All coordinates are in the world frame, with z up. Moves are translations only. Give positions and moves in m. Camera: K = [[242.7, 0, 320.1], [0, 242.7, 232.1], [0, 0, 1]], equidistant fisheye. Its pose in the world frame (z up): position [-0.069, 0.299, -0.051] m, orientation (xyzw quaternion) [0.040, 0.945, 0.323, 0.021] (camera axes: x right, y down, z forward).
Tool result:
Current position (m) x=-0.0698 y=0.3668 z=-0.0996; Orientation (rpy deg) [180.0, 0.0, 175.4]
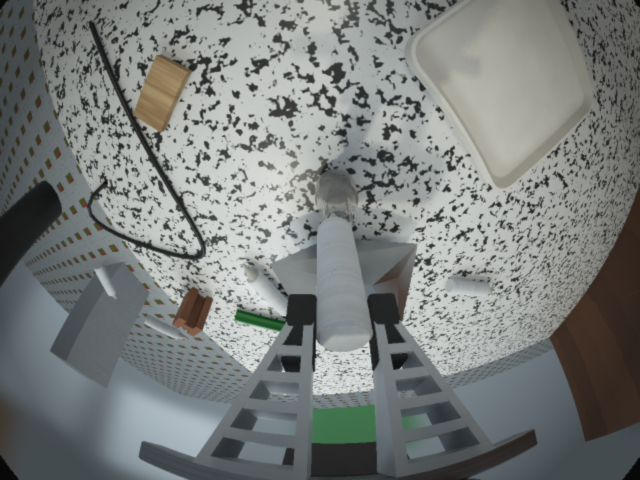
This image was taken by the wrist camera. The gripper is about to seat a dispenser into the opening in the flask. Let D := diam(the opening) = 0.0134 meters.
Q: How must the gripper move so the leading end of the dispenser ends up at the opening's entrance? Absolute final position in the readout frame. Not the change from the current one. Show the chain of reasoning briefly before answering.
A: Now at x=-0.0698 y=0.3668 z=-0.0996
Move by x=-0.0029 y=0.0072 z=-0.0045
x: -0.0698 - 0.0029 = -0.0727
y: 0.3668 + 0.0072 = 0.3740
z: -0.0996 - 0.0045 = -0.1041
Answer: x=-0.0727 y=0.3740 z=-0.1041
